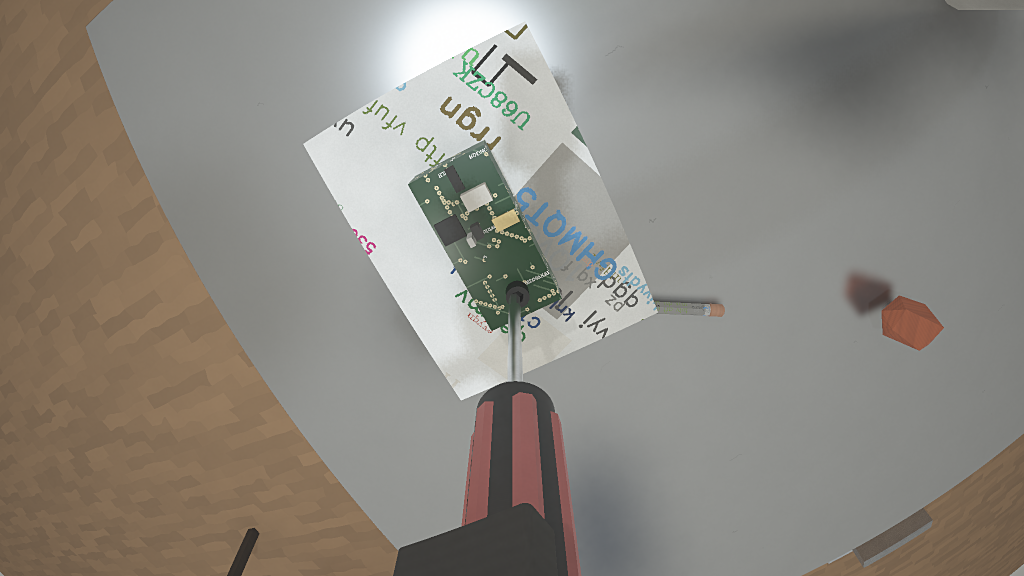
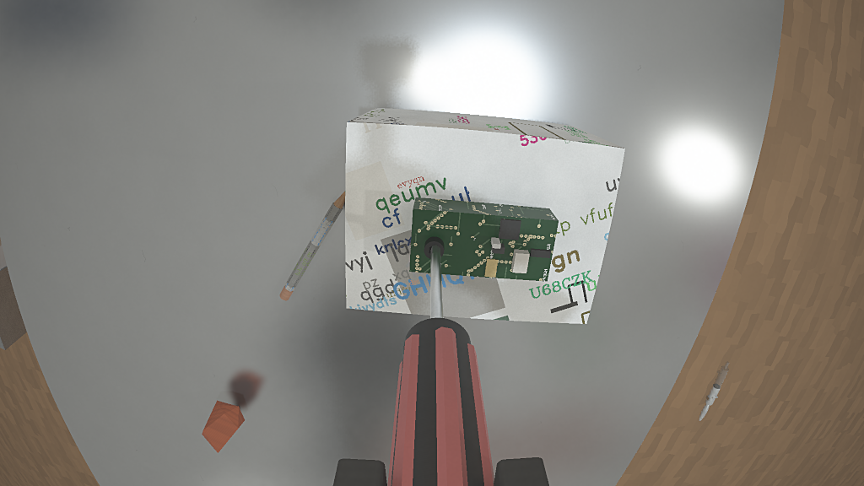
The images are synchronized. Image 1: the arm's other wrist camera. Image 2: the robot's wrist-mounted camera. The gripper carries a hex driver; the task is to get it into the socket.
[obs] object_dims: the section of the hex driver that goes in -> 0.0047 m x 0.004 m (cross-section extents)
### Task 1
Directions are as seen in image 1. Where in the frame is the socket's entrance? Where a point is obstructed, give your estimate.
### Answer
[517, 297]
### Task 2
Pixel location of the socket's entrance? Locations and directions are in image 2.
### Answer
[434, 250]
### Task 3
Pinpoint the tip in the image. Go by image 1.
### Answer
[514, 298]
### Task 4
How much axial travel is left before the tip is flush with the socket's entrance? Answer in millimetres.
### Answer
0.6 mm
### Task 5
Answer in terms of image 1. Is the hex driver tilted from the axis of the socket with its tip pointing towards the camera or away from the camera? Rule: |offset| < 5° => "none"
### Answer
none
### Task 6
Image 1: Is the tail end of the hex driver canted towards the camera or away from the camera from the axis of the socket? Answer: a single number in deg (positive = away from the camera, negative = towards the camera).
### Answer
-1
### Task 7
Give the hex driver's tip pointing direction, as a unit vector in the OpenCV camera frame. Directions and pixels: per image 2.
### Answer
[0.00, -0.36, 0.93]
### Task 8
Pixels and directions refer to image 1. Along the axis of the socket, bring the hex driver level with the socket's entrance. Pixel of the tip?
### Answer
[514, 297]
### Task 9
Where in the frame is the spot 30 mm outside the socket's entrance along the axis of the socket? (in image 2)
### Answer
[432, 278]
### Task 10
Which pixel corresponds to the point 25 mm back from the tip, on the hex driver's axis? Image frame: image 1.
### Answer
[514, 324]
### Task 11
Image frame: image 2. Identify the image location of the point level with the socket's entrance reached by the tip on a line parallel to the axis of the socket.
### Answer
[435, 248]
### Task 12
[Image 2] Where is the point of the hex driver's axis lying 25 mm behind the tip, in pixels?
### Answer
[436, 270]
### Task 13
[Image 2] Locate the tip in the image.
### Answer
[435, 248]
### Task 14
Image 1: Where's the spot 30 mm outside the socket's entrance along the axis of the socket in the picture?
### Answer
[520, 330]
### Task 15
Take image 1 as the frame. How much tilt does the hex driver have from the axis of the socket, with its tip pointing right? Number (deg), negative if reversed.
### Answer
1
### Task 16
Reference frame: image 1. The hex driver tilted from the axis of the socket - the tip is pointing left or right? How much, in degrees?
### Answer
right, 1°
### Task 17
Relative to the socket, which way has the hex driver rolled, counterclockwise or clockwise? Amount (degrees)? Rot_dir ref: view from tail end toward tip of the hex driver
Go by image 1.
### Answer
clockwise, 16°
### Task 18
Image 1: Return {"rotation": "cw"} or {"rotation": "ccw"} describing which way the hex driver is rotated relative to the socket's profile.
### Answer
{"rotation": "cw"}
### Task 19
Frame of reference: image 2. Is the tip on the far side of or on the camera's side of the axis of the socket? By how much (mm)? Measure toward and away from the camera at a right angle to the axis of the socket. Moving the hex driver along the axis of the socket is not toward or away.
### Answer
camera's side, 1.2 mm
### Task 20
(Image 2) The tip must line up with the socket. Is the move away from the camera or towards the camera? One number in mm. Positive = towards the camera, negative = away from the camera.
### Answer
-1.2
